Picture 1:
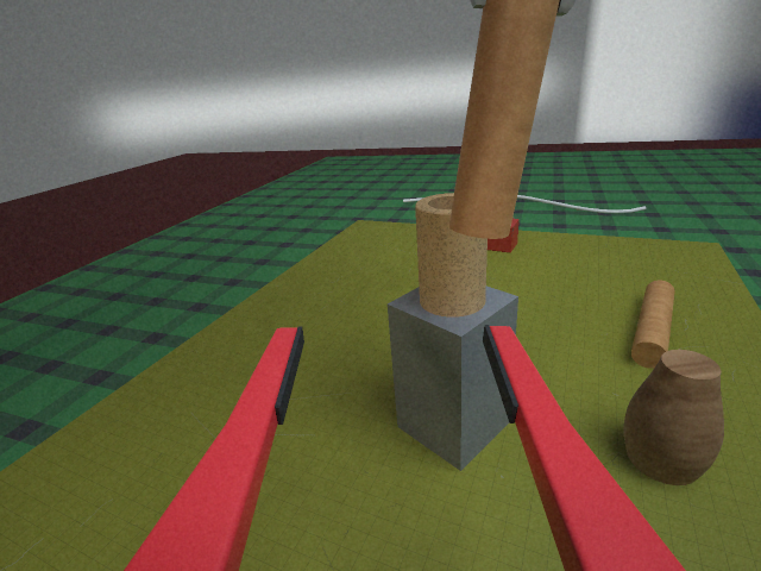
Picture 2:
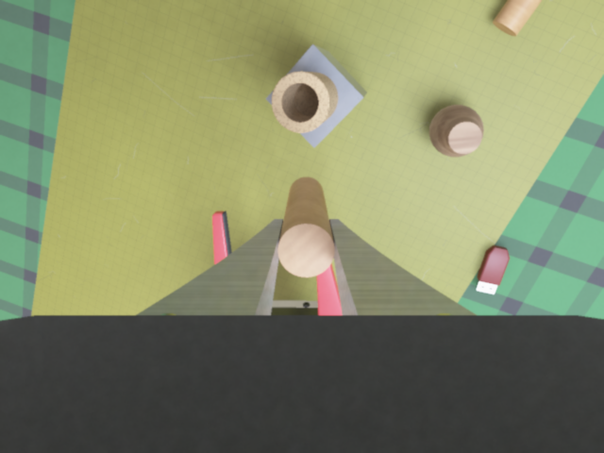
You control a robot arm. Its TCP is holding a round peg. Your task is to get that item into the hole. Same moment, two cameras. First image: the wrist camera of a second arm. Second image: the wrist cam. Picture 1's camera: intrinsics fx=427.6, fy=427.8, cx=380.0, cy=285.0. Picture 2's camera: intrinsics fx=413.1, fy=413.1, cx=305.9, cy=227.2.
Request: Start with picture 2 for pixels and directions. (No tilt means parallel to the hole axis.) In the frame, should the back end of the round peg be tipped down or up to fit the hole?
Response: down
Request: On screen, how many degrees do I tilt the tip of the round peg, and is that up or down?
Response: 4°, up
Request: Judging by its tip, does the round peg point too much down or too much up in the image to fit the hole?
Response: down
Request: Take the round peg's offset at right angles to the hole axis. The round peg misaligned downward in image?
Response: Yes
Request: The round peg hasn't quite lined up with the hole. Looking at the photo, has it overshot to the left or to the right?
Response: It has overshot to the right.
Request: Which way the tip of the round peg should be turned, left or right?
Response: It should be turned to the right.
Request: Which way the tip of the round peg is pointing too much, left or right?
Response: It points too much to the left.
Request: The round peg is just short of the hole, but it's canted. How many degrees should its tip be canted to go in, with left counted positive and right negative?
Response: -10°
